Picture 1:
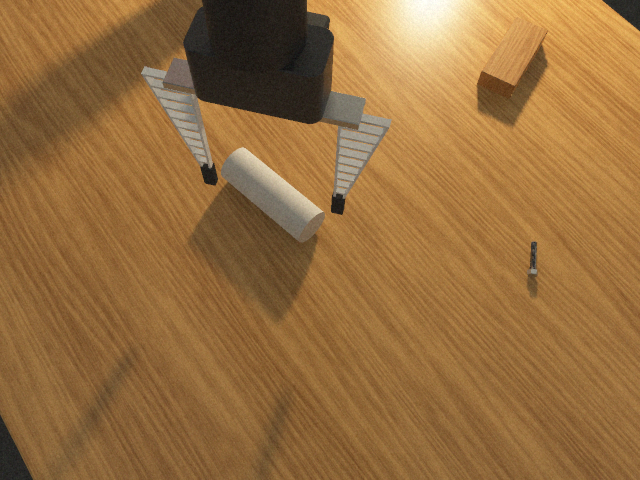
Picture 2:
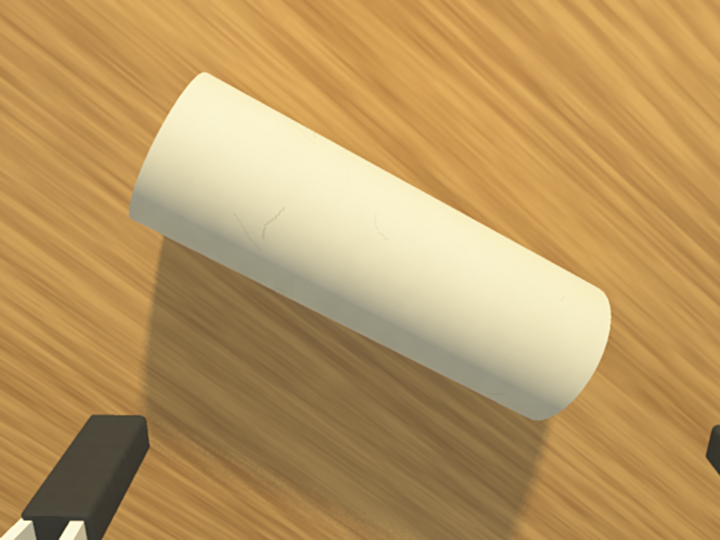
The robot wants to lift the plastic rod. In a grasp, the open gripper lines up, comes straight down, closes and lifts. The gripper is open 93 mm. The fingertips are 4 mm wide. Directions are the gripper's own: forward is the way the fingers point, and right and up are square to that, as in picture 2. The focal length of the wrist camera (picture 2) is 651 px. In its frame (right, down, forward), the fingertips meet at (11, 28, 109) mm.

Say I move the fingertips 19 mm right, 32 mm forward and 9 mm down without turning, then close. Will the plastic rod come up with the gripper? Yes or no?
No

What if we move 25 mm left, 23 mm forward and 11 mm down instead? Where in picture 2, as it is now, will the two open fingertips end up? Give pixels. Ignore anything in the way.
(68, 407) and (519, 415)

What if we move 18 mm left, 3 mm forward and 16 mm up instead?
(35, 337) and (606, 345)
